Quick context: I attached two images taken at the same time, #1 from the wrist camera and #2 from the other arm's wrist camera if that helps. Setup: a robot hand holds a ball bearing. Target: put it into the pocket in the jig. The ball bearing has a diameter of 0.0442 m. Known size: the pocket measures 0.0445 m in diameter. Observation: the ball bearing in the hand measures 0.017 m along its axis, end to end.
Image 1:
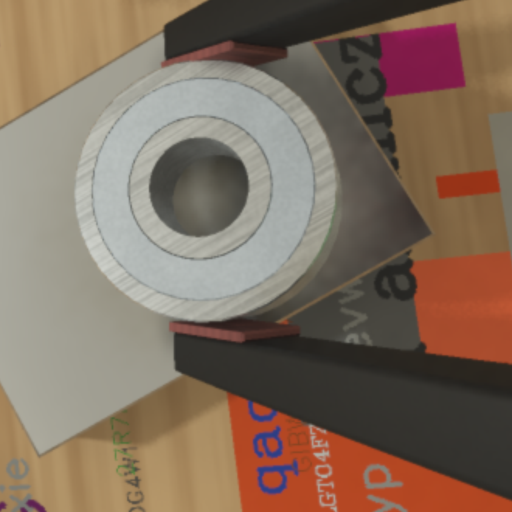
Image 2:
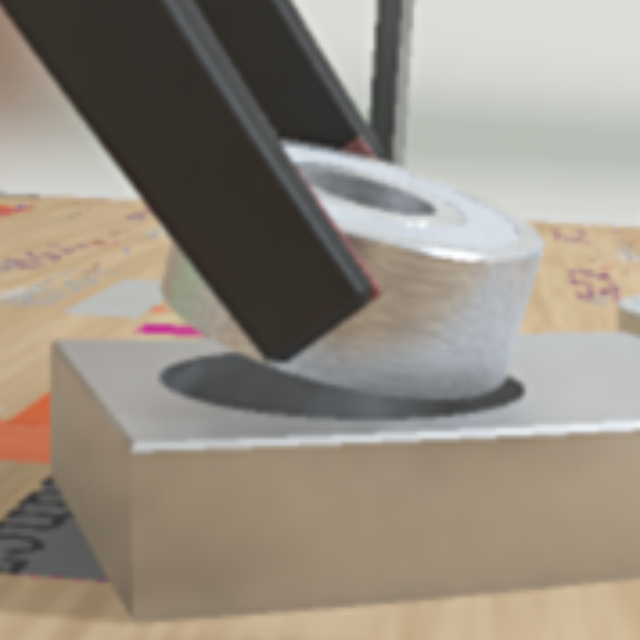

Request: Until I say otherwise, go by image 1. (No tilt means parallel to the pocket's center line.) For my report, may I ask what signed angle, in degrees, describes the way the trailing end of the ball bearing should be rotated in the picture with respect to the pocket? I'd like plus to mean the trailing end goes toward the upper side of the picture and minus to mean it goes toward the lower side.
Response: -5°

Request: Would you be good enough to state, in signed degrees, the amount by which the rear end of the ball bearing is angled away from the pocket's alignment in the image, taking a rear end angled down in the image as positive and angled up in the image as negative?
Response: -5°

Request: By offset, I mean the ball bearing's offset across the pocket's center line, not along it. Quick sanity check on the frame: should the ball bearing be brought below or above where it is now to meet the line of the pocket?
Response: Above

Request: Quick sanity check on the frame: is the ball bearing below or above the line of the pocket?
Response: Below
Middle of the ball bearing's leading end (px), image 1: [217, 199]
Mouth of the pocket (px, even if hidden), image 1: [203, 174]
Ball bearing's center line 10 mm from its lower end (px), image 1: [206, 192]
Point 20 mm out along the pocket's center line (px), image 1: [208, 166]
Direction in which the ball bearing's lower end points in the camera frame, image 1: [0.36, 0.16, 0.92]
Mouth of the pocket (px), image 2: [342, 380]
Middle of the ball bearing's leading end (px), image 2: [334, 325]
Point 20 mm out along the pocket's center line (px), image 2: [348, 213]
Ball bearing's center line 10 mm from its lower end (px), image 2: [354, 248]
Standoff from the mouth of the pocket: 5.8 mm
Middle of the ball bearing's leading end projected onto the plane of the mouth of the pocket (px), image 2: [333, 371]
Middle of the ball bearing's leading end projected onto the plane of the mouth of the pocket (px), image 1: [215, 200]
